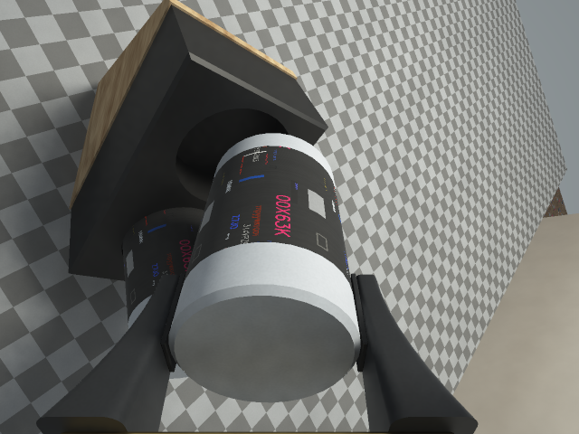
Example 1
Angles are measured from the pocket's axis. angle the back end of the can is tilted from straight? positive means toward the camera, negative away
+15°
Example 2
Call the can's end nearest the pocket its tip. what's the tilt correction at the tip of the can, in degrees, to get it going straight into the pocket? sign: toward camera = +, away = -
+15°
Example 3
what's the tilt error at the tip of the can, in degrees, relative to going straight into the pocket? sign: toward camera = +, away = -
-15°
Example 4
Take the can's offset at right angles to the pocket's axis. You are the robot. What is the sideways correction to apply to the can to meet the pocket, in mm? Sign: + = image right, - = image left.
-12.2 mm
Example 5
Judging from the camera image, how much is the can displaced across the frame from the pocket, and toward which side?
12.2 mm toward the right
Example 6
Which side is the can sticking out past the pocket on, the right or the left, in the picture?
right
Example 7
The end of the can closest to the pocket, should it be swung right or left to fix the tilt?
It should be swung left.
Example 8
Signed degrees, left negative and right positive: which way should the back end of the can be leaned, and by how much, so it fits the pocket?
+15°
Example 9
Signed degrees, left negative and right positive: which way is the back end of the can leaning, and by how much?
-15°
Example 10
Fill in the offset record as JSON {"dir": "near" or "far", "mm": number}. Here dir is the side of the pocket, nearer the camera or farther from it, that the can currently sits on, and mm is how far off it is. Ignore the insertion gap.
{"dir": "far", "mm": 7.0}
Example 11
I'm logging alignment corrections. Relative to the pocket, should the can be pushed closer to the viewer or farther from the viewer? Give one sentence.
It should be pushed closer to the viewer.
